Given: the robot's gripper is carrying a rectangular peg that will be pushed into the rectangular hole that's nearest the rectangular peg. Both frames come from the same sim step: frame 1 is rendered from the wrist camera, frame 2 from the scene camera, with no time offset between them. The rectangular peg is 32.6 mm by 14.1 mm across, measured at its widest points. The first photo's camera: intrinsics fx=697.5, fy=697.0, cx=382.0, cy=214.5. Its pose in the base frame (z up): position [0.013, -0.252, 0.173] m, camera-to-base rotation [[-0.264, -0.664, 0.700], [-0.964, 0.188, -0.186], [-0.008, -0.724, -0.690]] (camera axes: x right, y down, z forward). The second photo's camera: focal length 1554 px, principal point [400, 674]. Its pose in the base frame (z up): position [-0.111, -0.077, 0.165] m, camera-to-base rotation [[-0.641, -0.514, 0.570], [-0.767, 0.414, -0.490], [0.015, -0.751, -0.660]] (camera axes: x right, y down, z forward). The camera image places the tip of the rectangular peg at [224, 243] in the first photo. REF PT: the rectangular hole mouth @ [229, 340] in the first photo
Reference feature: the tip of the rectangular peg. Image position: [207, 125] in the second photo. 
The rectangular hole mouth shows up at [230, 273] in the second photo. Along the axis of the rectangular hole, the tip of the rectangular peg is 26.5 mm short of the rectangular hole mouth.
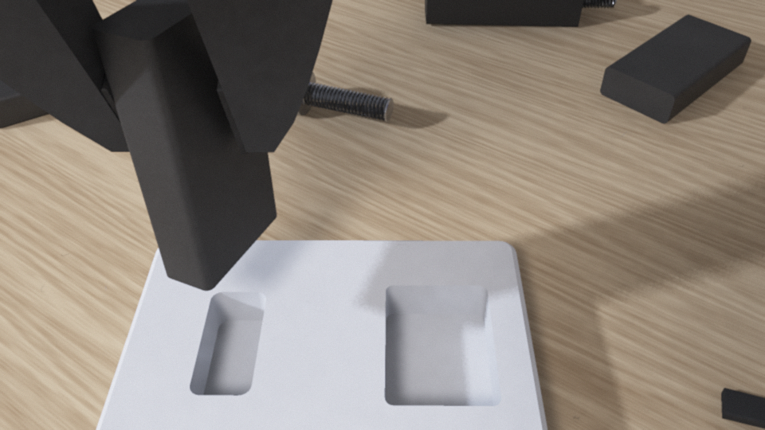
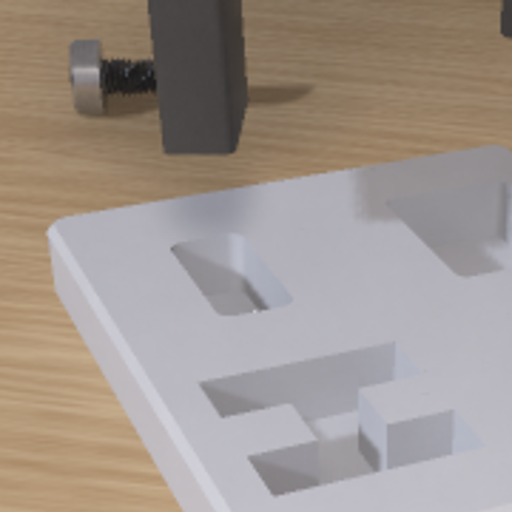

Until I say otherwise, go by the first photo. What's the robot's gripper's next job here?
Tilt the rectangular peg's rear end 3° toward the viewer, pivoting on its tip. Twist it 24° anticlockwise, as seen from its rear end. Shift the rectangular peg 4.7 mm to the left and 10.7 mm toward the viewer. Then guide it straight in.
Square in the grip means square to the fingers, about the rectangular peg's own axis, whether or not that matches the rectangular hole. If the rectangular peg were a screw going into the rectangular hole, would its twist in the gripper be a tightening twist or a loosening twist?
It would be a tightening twist of 24 degrees.
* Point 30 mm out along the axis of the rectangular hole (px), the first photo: [210, 267]
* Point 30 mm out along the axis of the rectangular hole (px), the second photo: [221, 130]
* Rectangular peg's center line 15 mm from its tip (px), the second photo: [200, 48]
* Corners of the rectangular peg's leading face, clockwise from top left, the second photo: [181, 98], [249, 98], [235, 154], [162, 155]
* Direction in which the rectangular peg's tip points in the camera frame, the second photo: [0.01, 0.78, 0.62]
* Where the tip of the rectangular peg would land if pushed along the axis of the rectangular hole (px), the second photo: [215, 248]
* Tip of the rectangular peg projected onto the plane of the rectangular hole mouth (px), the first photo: [239, 307]
